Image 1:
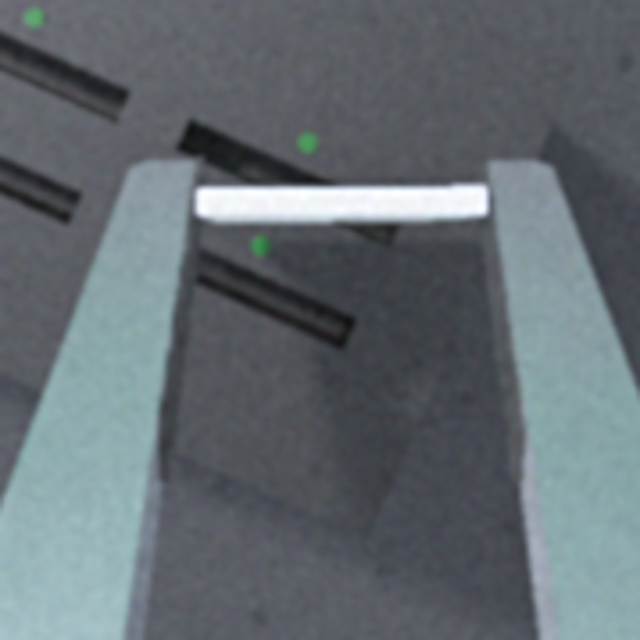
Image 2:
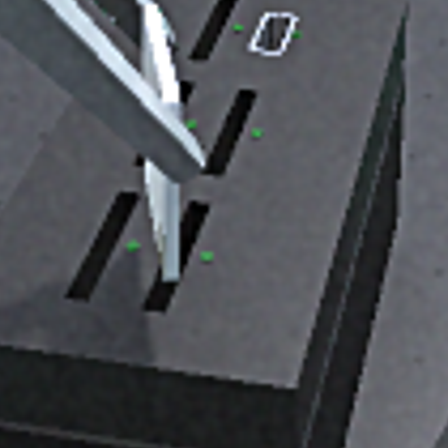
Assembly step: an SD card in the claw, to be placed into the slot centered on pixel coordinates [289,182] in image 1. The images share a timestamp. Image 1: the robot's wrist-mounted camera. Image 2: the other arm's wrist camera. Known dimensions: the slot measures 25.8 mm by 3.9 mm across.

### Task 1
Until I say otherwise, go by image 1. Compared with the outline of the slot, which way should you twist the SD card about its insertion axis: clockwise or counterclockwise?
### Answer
Twist it clockwise.

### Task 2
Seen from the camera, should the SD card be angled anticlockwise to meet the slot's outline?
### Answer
No

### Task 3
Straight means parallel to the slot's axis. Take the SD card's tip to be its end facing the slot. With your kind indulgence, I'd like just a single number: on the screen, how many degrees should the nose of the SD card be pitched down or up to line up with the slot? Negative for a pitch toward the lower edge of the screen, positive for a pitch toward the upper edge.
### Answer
+5°

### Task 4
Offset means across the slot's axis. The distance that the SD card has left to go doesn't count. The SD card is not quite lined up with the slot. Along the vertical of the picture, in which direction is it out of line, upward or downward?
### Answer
Downward

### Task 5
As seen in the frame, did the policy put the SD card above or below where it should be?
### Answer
Below

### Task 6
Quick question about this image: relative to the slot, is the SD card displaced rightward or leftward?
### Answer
It's displaced rightward.
